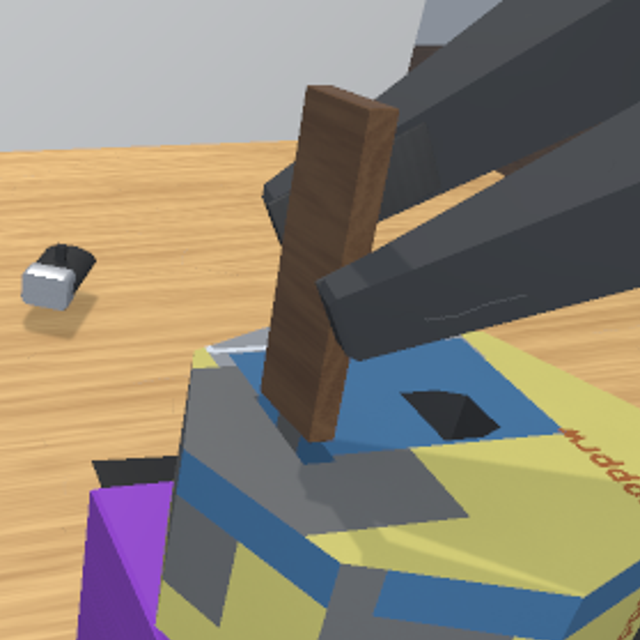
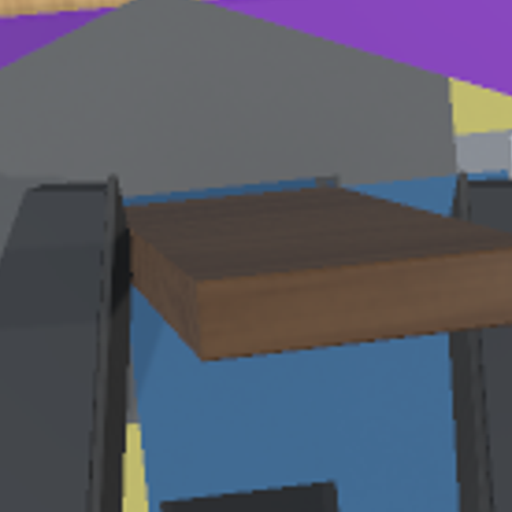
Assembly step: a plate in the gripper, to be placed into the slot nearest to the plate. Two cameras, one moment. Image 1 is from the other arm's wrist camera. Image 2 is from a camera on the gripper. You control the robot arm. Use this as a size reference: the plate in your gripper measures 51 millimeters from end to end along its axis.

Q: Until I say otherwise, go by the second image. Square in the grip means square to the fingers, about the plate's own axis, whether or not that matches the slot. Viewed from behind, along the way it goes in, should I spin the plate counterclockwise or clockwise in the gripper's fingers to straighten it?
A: clockwise
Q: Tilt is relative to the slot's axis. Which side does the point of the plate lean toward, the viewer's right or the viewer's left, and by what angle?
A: The viewer's left, 7.1°
